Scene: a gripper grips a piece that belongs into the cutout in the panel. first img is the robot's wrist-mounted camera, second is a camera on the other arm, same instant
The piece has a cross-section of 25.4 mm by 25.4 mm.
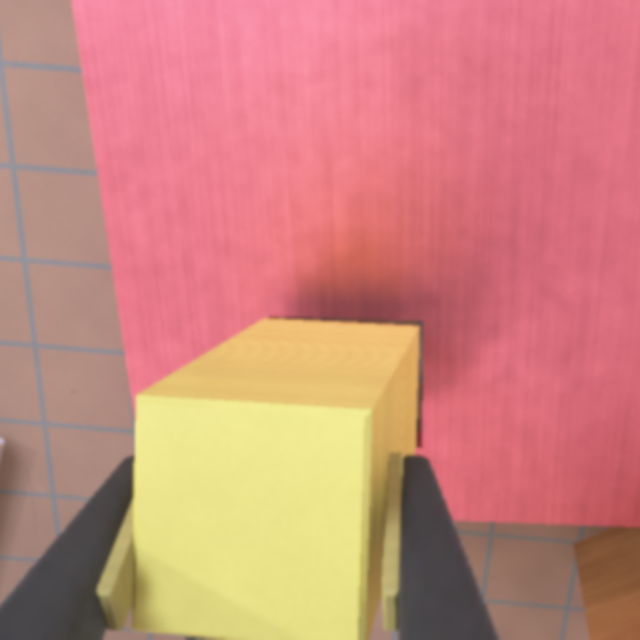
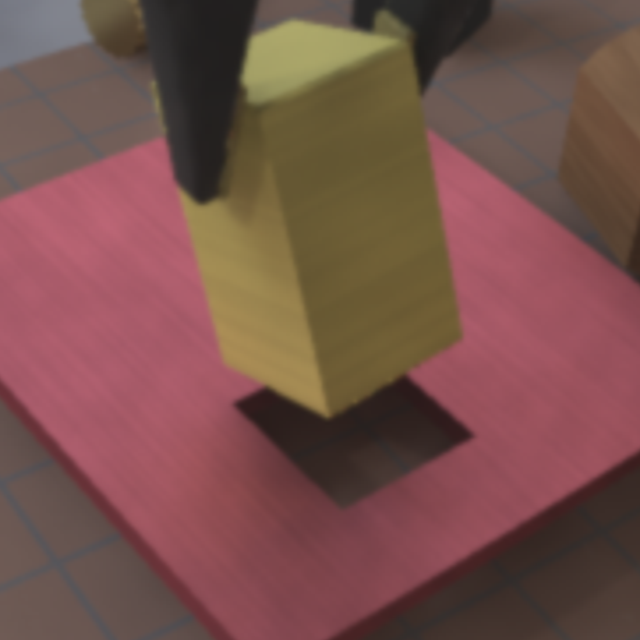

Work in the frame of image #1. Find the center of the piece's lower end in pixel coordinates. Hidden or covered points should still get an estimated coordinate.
(339, 399)
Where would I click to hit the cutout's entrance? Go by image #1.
(348, 384)
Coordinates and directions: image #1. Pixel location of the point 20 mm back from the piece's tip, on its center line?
(309, 440)
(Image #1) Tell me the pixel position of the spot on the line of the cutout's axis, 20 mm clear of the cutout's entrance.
(331, 461)
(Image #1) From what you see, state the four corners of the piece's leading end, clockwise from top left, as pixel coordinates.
(269, 322), (415, 329), (410, 478), (265, 467)
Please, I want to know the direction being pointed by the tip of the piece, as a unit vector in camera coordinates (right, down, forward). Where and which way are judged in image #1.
[0.11, -0.02, 0.99]
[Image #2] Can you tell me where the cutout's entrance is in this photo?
(353, 419)
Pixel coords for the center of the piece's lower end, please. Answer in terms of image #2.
(343, 355)
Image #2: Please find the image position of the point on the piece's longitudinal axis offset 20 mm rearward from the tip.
(316, 233)
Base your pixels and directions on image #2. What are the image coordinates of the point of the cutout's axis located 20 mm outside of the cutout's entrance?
(367, 318)
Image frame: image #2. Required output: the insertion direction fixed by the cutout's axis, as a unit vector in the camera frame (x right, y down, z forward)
[0.00, 0.69, 0.73]
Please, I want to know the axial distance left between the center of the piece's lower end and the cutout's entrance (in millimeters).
10.0
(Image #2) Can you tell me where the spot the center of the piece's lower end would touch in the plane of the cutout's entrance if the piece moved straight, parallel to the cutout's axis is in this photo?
(337, 403)
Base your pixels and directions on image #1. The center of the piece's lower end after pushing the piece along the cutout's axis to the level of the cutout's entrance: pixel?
(347, 364)
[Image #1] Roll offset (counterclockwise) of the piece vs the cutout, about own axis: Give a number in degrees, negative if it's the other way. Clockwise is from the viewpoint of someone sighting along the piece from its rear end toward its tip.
0
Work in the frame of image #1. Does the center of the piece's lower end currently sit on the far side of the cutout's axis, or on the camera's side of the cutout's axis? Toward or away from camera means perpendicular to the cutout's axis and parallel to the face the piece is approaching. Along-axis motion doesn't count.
camera's side
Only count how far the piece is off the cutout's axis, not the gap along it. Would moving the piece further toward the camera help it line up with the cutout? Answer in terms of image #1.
No
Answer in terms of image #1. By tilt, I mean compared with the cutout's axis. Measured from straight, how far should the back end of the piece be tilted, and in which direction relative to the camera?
19°, away from the camera
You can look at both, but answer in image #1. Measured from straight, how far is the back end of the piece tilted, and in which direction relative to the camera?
19°, toward the camera
